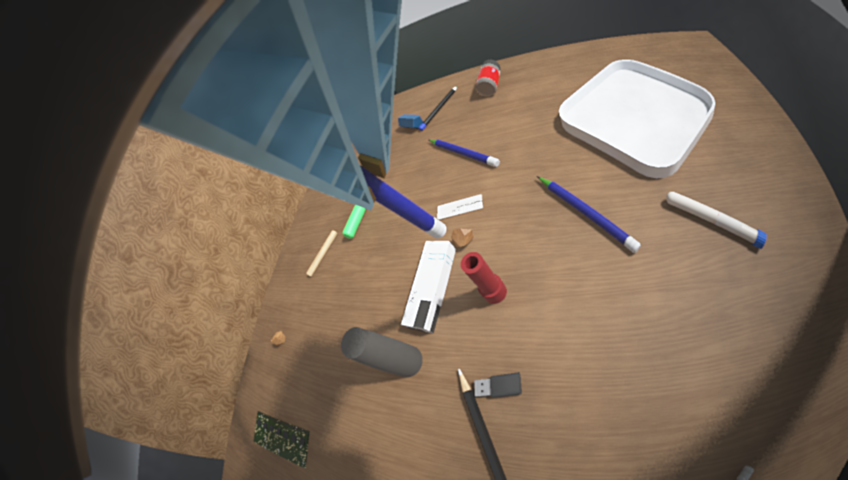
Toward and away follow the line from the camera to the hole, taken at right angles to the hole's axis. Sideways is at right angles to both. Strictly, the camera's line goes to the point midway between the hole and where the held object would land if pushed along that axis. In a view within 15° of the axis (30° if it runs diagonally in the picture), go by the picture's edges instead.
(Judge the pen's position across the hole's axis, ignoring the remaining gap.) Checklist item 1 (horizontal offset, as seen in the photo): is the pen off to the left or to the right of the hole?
Left
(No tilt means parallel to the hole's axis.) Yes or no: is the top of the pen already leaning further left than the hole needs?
yes
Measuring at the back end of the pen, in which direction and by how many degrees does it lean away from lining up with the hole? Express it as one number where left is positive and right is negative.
+10.0°
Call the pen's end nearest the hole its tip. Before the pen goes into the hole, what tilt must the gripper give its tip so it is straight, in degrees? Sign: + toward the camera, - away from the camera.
+4.1°
